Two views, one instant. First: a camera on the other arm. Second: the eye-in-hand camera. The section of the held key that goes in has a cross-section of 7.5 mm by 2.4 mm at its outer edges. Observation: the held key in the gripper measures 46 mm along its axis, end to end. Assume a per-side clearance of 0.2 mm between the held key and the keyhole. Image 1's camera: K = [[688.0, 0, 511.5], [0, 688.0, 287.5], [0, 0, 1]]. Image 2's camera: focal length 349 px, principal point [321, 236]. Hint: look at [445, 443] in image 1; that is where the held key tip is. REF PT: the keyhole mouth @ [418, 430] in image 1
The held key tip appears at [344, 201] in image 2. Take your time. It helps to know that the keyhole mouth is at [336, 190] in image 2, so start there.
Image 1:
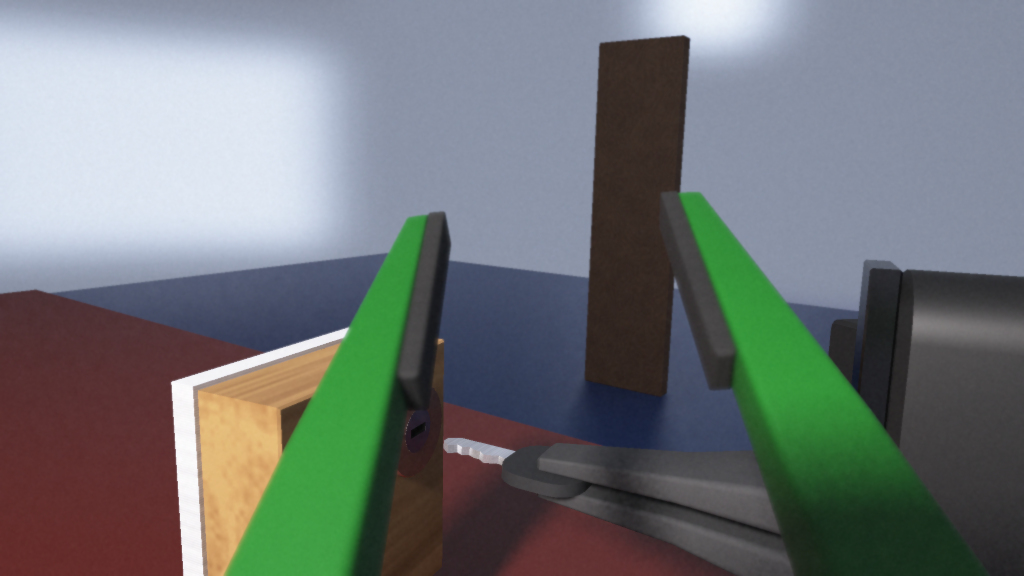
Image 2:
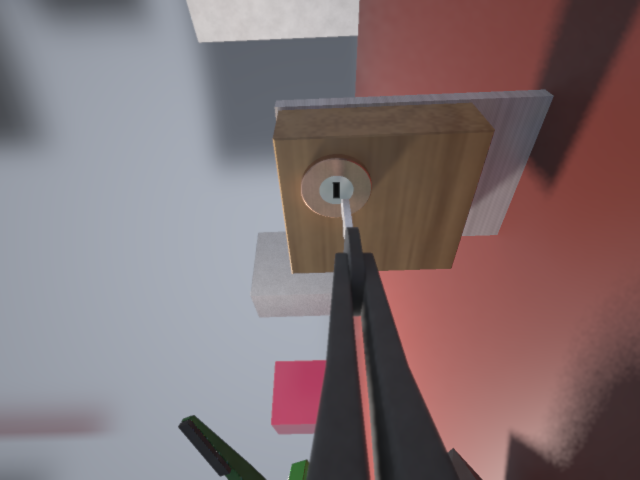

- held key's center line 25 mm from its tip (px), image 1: [521, 462]
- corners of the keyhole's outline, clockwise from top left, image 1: [410, 430], [425, 421], [425, 430], [410, 439]
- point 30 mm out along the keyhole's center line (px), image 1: [508, 449]
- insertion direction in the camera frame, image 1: [-0.90, -0.10, 0.42]
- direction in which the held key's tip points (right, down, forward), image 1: [-0.89, -0.12, 0.45]
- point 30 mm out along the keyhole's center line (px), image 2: [340, 242]
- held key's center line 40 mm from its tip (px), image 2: [354, 287]
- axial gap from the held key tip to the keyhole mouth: 9.0 mm
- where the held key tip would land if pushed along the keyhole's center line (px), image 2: [343, 188]
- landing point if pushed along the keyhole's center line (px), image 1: [420, 437]
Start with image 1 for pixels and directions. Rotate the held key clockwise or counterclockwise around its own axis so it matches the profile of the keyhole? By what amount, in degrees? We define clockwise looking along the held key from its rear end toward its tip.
counterclockwise, 2 degrees
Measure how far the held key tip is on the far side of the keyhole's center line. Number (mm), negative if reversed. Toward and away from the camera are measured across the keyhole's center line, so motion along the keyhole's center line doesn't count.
2.1
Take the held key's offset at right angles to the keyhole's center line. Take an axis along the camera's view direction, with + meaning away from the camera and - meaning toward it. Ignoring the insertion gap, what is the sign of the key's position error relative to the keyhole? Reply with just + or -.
+
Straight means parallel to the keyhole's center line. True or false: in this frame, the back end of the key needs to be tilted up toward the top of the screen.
True
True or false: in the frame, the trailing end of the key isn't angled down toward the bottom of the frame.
False
